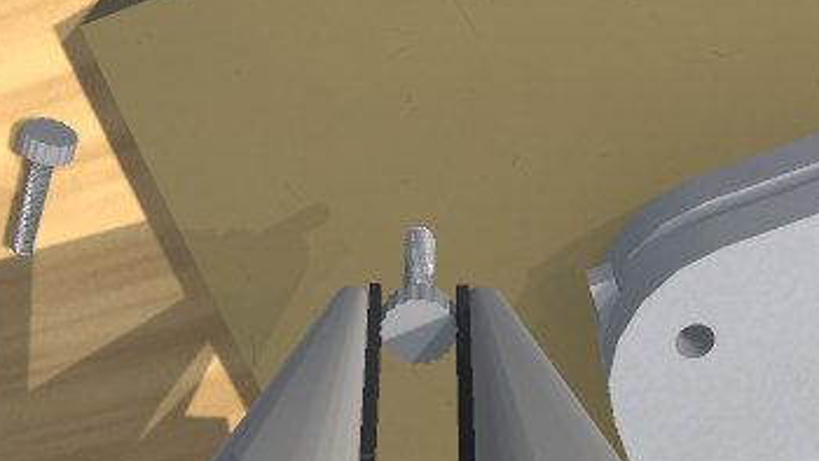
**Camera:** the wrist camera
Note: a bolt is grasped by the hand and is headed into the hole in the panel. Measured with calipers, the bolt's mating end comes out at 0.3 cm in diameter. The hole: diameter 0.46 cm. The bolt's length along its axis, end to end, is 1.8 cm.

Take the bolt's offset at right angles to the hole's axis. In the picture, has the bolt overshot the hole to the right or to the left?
It has overshot to the left.
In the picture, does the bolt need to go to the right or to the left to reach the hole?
It needs to go to the right.
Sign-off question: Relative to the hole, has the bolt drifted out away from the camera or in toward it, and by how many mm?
In toward the camera, 20.1 mm
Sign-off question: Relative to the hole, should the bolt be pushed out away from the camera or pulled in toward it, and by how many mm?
Out away from the camera, 20.1 mm
